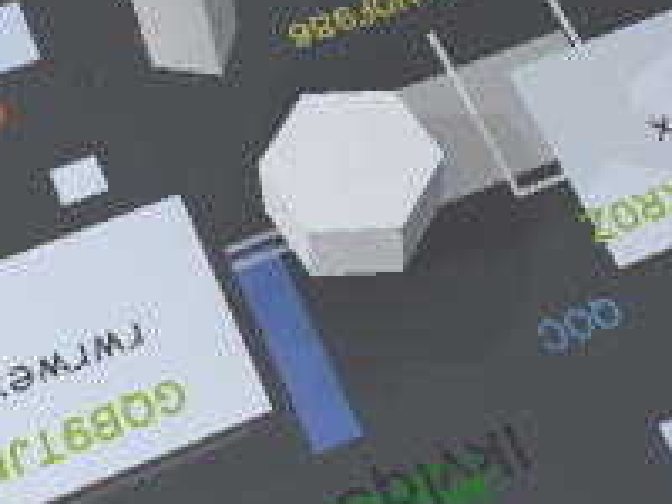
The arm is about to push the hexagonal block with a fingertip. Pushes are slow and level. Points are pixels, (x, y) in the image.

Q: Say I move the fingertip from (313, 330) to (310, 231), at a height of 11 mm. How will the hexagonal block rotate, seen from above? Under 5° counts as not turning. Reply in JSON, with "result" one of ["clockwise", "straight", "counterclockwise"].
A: {"result": "clockwise"}
